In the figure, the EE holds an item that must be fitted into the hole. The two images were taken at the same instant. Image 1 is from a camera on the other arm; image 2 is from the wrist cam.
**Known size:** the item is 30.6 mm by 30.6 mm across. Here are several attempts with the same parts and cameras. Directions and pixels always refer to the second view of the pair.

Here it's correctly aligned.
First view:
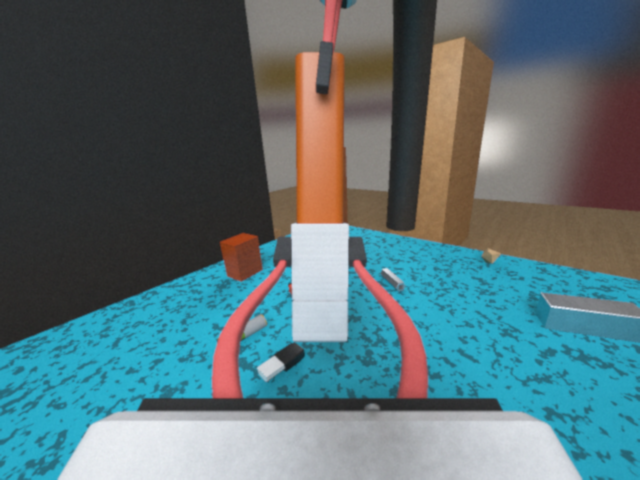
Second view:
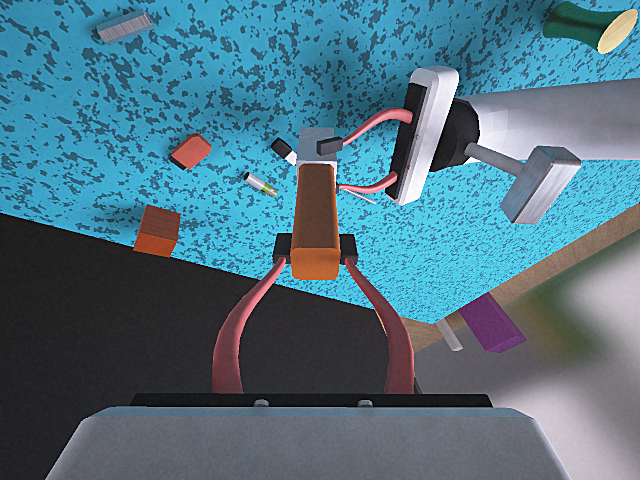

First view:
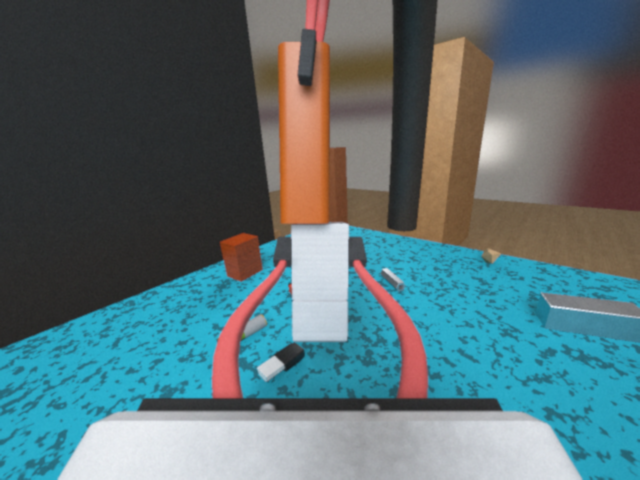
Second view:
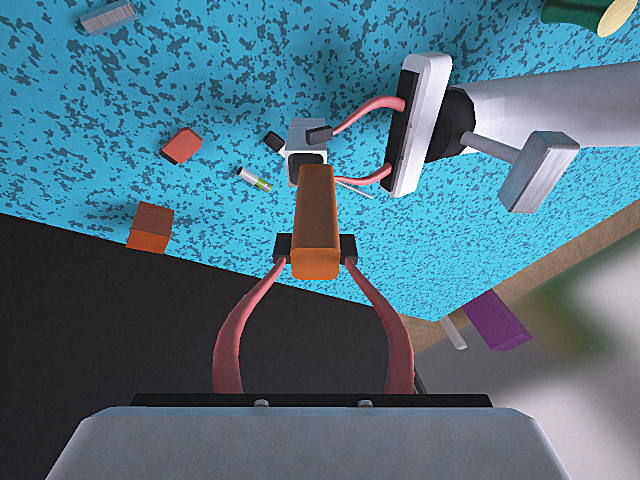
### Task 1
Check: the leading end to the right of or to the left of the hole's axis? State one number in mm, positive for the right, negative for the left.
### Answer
10

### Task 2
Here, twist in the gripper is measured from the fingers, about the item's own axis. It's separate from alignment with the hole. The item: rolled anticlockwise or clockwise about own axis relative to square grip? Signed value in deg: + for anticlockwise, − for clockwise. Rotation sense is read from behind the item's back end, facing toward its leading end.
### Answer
0

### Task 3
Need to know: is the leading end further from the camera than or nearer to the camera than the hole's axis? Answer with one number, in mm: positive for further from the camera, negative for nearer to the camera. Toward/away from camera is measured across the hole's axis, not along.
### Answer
9
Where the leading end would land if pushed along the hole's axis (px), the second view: (316, 178)
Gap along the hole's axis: 1 mm

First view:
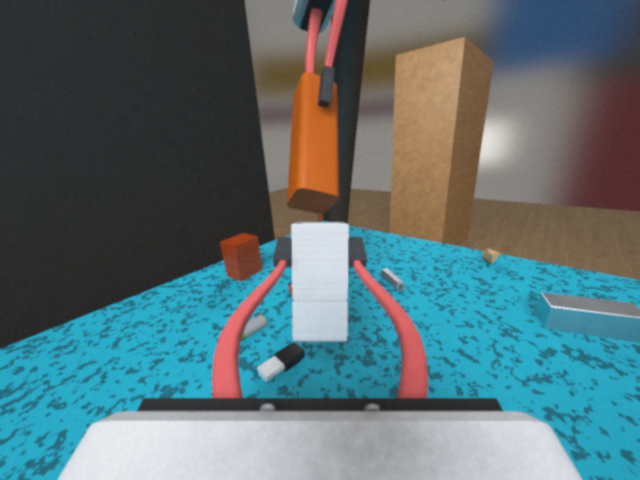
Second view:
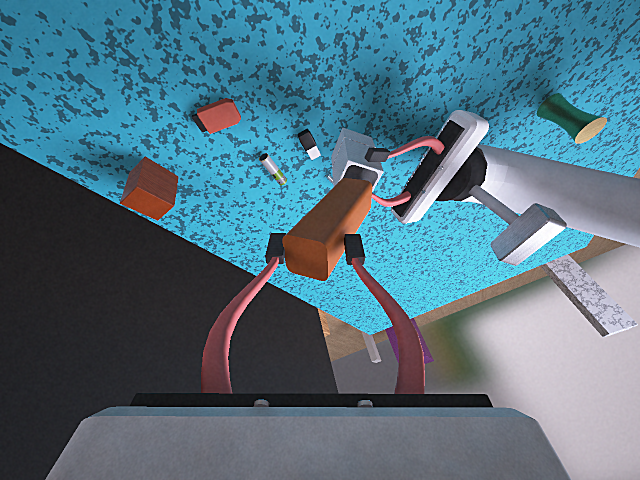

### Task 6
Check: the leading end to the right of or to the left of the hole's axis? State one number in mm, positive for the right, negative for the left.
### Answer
-5

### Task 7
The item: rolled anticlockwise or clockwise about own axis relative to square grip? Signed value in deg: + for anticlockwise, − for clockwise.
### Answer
4

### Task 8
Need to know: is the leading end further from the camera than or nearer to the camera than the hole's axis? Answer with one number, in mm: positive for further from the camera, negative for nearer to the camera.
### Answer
3
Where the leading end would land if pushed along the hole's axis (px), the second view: (353, 186)
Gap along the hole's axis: 15 mm

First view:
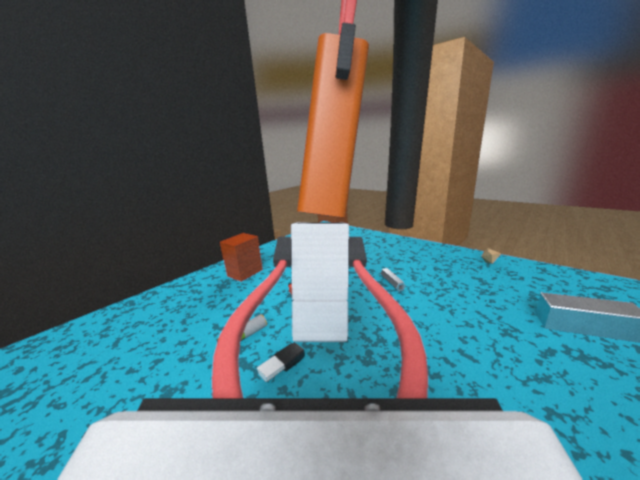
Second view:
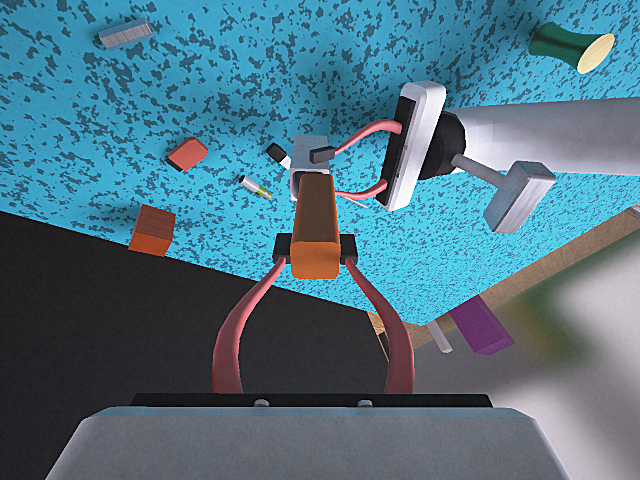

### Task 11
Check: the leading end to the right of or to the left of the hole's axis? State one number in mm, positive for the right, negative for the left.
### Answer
8

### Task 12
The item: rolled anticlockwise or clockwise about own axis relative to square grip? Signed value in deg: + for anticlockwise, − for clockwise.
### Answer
0

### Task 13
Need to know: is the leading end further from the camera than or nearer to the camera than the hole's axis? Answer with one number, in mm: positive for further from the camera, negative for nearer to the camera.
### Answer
-1
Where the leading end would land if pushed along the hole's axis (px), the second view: (316, 185)
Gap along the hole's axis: 6 mm

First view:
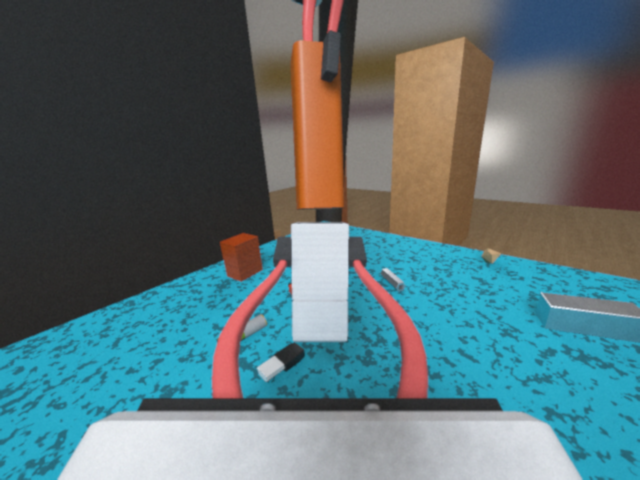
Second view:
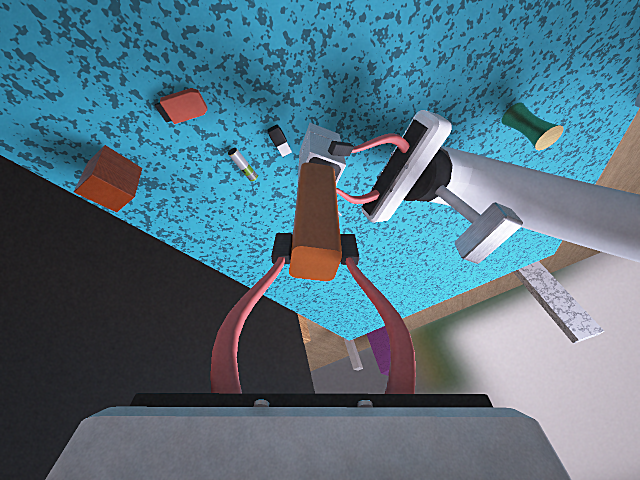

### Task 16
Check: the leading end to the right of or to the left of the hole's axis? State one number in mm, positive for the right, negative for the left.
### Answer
-5

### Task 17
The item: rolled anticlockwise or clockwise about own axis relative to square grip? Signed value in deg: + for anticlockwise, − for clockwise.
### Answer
-9

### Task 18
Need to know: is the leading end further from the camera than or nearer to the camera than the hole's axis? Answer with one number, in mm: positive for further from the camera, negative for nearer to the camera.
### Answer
-2
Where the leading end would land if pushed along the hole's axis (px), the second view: (315, 173)
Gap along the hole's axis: 10 mm

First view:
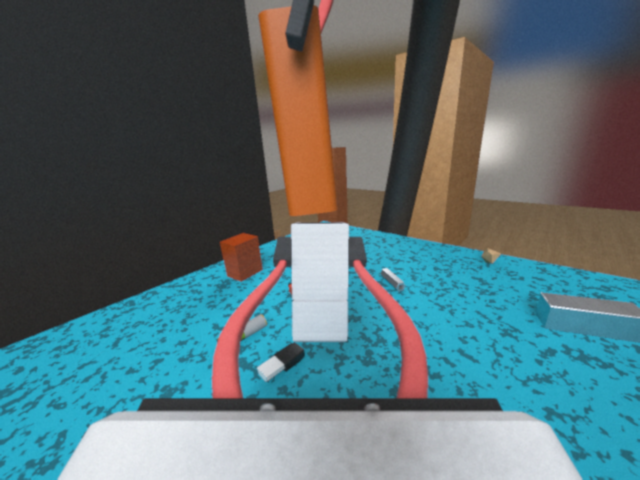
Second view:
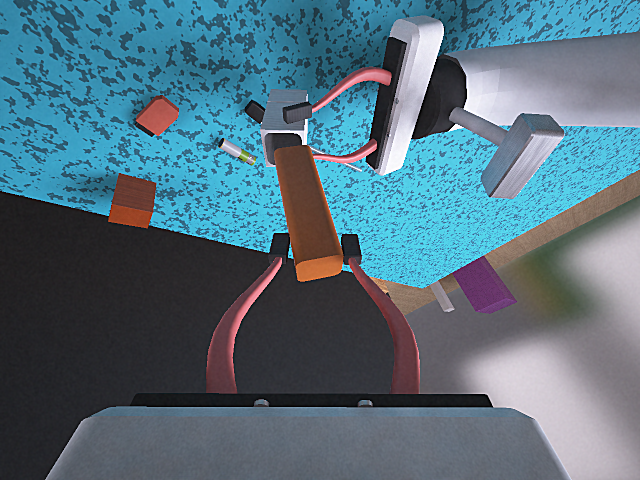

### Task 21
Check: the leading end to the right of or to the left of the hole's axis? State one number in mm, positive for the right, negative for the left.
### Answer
9

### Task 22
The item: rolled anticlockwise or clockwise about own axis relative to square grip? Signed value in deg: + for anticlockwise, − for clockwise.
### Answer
0

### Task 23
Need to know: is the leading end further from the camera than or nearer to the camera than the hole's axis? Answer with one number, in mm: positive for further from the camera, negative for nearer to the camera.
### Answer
3
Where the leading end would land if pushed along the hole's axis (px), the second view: (294, 154)
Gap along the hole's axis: 10 mm
